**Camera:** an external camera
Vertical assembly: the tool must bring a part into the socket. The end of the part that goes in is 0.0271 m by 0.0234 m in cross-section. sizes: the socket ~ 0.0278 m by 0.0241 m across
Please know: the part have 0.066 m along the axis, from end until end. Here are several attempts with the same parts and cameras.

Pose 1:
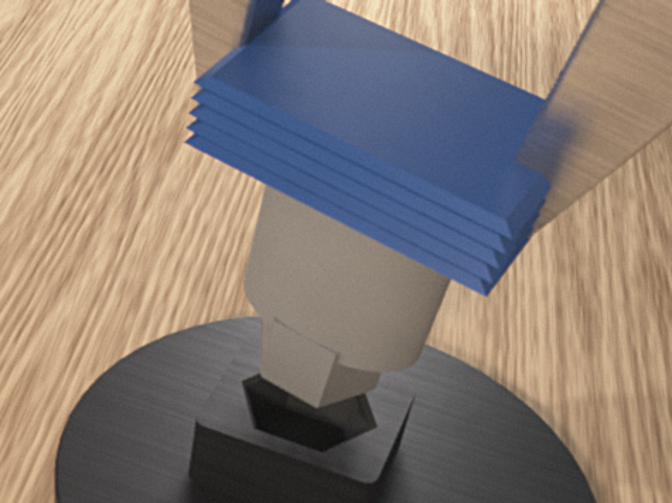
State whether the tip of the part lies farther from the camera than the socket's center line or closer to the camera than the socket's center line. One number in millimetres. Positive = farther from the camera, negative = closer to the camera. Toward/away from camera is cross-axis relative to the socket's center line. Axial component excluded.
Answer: +2.5

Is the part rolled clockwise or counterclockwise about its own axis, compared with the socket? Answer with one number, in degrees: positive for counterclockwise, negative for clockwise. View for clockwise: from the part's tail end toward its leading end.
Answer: -9.8
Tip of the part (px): [316, 360]
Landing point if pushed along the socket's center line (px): [308, 395]

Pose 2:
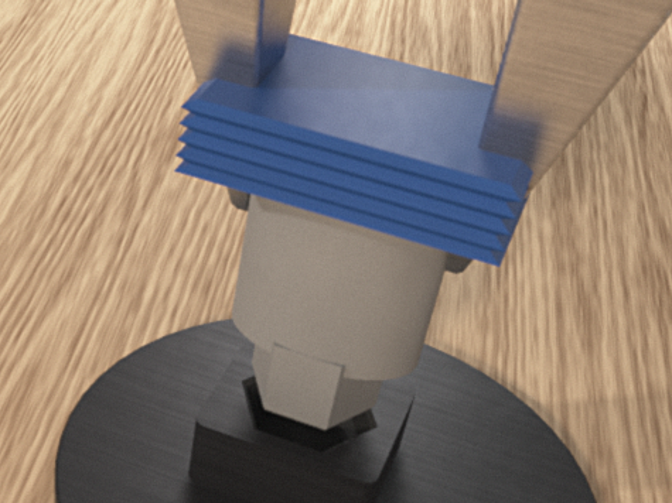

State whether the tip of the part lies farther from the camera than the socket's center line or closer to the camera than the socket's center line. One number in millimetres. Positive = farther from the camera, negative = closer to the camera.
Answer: 0.0

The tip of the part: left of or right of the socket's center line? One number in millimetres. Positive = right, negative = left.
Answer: 0.0

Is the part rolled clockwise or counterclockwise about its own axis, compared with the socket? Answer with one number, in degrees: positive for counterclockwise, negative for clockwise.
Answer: 0.0
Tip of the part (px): [311, 388]
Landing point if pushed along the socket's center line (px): [308, 403]

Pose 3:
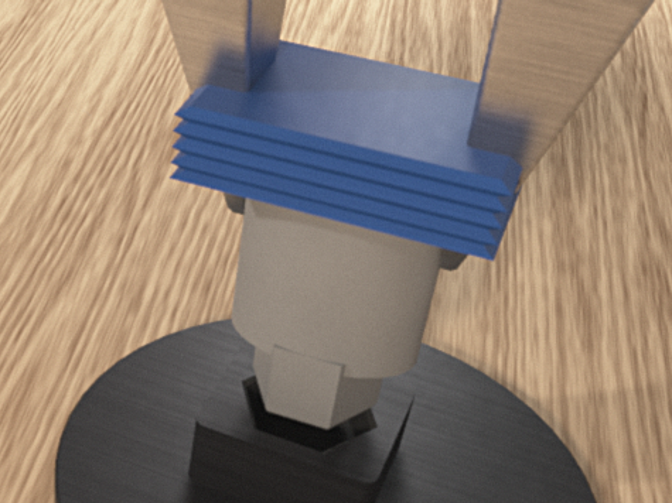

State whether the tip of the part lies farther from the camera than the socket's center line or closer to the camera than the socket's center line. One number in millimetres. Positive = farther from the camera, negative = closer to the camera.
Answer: +2.1

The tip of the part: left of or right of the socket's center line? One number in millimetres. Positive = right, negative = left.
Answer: +0.3

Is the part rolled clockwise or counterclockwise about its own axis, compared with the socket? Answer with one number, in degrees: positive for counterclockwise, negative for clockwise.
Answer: +1.0
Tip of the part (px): [313, 388]
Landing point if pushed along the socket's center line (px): [311, 397]

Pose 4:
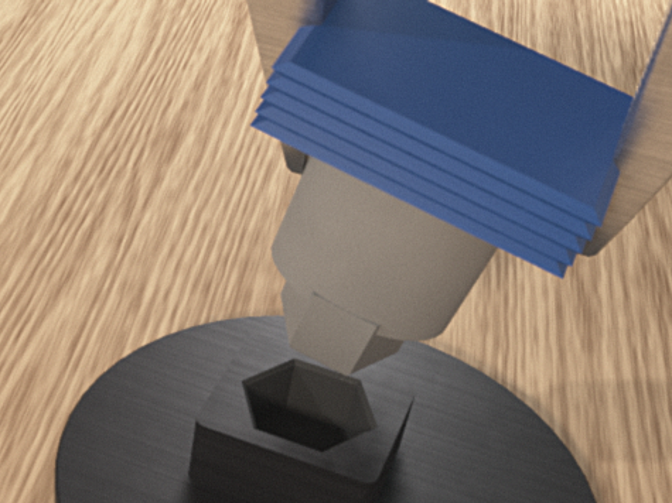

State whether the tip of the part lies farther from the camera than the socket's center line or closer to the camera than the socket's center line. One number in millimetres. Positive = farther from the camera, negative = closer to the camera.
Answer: +11.1

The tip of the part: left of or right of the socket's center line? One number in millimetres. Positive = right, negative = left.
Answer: +2.1

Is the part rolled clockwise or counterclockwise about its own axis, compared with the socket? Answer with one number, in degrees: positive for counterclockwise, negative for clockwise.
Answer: 0.0
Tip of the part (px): [336, 327]
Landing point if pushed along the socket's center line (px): [325, 373]

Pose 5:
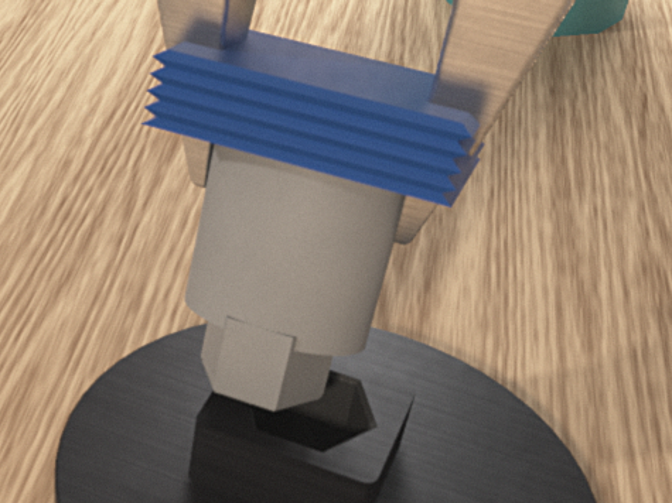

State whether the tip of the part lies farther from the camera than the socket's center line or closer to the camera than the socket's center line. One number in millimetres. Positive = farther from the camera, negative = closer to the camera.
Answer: +1.0

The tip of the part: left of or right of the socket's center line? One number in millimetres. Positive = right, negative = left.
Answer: -10.9

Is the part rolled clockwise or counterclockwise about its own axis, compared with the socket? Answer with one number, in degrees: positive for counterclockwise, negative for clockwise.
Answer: +0.8
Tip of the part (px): [259, 380]
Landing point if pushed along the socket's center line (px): [257, 390]
